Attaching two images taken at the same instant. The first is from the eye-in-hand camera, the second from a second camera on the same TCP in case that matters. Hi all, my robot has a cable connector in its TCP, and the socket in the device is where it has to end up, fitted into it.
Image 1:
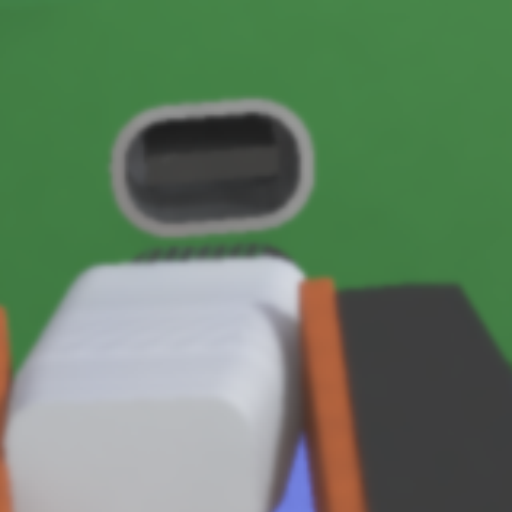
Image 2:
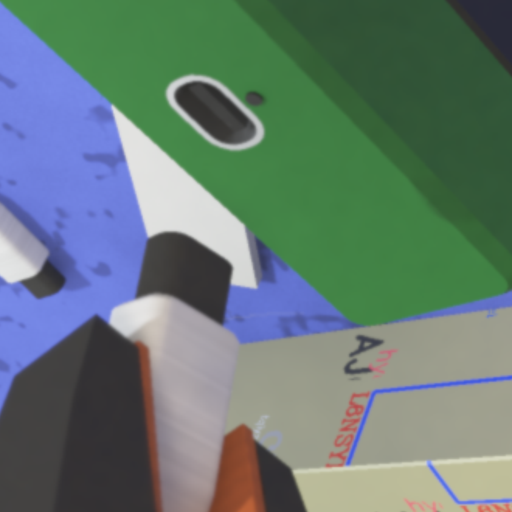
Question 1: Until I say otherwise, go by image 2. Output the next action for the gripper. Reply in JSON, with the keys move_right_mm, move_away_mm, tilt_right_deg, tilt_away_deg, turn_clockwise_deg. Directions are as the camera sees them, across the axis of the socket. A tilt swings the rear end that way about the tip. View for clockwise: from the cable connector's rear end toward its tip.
{"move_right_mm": -2.6, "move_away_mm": 1.8, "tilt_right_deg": -8, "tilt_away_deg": -5, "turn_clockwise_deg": 0}
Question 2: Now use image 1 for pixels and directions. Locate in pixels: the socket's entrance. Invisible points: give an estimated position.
(212, 168)
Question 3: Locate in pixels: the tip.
(212, 297)
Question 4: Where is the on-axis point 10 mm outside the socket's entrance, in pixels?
(219, 203)
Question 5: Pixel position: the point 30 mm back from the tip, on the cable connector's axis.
(138, 464)
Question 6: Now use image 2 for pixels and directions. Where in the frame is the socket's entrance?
(215, 113)
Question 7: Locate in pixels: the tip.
(190, 253)
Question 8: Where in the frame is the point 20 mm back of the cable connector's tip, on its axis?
(158, 422)
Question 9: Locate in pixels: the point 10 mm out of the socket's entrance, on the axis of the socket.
(191, 179)
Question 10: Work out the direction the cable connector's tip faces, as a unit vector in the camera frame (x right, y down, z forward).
[0.18, -0.90, 0.40]
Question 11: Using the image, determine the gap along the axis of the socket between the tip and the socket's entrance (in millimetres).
20.7 mm
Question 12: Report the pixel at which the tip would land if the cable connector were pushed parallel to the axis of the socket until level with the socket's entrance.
(240, 111)
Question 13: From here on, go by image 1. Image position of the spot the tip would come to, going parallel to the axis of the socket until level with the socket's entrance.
(198, 215)
